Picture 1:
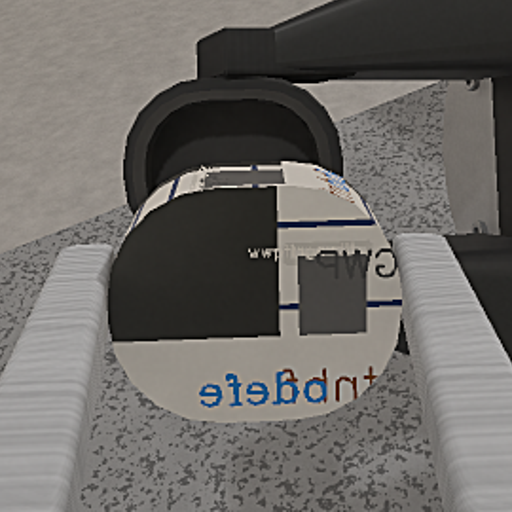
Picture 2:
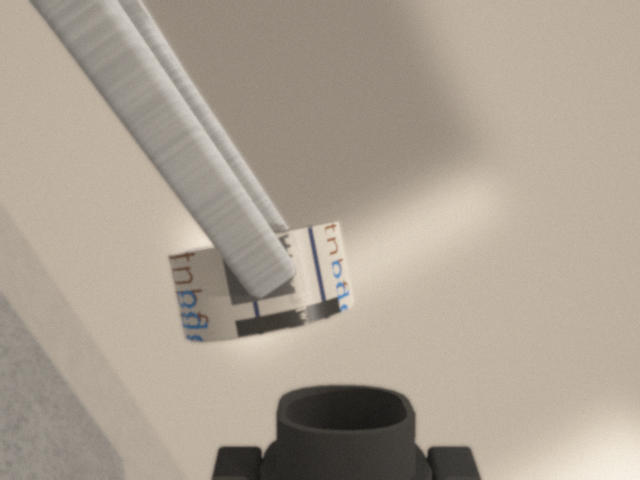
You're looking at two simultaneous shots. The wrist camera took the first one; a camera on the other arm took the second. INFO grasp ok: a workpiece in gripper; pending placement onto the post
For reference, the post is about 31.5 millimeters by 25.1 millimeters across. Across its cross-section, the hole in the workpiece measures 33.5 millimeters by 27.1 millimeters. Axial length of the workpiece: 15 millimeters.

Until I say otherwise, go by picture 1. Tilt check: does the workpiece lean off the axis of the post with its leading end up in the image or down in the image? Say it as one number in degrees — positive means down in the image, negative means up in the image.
-11

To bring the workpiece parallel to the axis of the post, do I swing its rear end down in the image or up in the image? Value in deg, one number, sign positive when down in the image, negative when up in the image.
-11

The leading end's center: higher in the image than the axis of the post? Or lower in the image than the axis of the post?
Lower

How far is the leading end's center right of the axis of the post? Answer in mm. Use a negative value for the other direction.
3
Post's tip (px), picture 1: (232, 168)
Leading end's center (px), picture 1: (254, 267)
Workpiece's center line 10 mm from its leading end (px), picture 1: (255, 292)
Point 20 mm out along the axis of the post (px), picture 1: (229, 172)
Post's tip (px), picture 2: (344, 406)
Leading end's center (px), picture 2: (272, 316)
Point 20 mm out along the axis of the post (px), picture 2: (345, 299)
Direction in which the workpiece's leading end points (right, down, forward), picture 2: [0.19, 0.98, 0.04]
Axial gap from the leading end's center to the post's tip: 17 mm
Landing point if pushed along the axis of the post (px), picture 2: (272, 411)
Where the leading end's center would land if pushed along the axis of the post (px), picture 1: (254, 253)
